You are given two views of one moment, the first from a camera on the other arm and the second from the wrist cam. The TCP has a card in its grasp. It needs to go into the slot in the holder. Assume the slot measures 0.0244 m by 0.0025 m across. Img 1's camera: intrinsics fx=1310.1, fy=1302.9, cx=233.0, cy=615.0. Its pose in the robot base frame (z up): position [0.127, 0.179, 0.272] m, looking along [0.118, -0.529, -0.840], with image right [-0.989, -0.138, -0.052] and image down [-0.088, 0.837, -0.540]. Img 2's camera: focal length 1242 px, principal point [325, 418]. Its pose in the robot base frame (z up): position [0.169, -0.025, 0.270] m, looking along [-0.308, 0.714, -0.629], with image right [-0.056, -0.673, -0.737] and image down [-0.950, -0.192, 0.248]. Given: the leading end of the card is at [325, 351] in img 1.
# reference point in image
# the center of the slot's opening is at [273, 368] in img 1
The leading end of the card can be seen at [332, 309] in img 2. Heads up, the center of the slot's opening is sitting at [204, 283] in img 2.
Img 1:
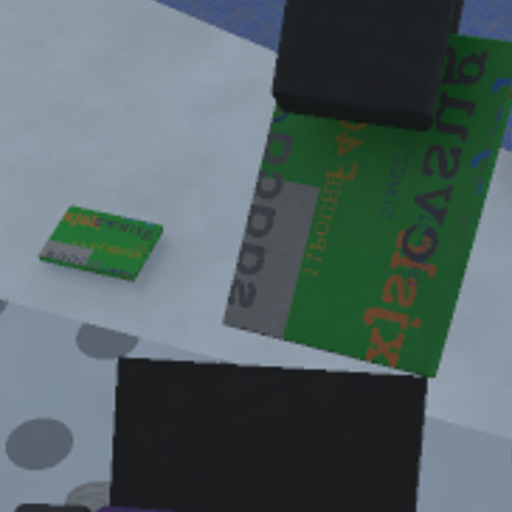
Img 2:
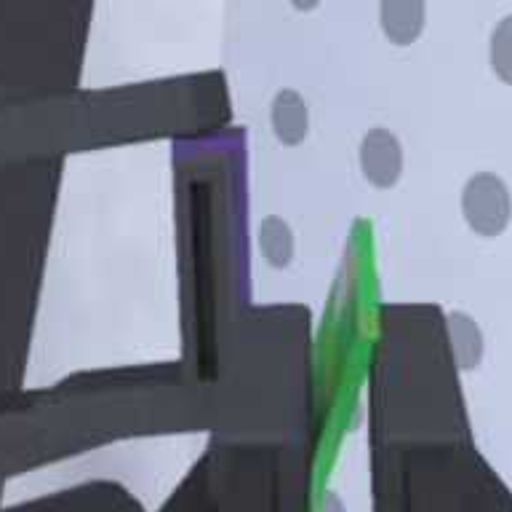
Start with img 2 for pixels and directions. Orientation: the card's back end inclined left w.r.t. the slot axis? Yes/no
Yes
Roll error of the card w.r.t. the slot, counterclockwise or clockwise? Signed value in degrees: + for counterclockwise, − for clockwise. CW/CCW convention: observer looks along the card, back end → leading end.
-18
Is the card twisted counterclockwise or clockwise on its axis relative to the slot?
Clockwise
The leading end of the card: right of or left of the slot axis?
Right
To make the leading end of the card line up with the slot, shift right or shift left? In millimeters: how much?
Left, 15.4 mm
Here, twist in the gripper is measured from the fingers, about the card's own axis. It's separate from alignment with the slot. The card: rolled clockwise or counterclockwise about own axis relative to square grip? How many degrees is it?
Clockwise, 18°
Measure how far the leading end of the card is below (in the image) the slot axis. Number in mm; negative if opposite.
2.8
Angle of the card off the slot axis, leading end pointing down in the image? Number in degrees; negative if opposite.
-11
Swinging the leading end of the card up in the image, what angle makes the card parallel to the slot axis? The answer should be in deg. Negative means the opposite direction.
-11
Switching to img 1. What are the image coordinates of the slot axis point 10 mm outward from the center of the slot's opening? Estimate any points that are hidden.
[282, 257]
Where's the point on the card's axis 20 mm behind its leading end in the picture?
[376, 154]
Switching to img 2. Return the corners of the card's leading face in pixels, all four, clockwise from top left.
[354, 215], [371, 220], [311, 397], [295, 392]
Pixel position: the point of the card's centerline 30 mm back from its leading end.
[330, 432]
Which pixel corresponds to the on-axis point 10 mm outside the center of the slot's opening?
[198, 301]
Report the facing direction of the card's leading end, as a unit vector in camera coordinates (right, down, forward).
[0.01, -0.48, 0.88]
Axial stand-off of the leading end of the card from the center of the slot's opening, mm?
2.7 mm
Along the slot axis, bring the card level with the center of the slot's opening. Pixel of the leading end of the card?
[331, 304]
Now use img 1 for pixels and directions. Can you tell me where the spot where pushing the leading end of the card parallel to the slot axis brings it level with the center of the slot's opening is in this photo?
[323, 377]
